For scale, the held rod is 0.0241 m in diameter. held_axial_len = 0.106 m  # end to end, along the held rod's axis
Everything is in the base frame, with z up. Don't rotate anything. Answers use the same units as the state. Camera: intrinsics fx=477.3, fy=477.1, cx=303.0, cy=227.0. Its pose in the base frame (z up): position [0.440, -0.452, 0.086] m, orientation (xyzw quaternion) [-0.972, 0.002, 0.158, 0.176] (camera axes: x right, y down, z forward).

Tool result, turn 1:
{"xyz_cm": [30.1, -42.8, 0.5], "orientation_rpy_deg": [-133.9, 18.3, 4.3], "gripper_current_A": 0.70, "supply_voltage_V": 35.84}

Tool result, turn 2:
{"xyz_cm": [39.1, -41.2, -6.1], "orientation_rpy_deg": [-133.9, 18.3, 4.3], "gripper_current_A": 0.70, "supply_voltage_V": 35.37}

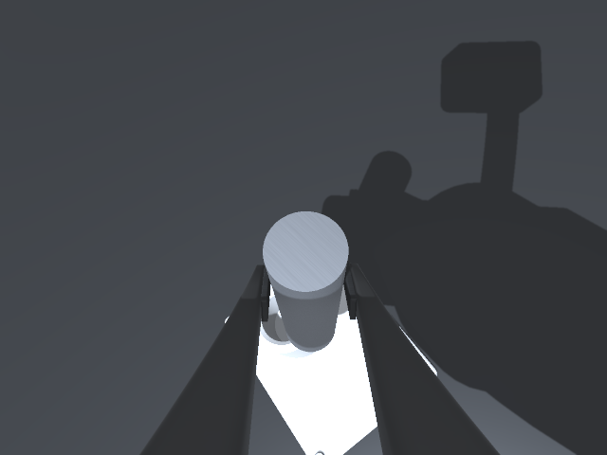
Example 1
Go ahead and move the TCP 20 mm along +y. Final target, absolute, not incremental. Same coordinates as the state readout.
[39.1, -39.2, -6.1]

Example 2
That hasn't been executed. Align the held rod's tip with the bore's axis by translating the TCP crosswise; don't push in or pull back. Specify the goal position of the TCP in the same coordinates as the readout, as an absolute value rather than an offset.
[37.1, -40.4, -6.1]

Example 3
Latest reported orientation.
[-133.9, 18.3, 4.3]
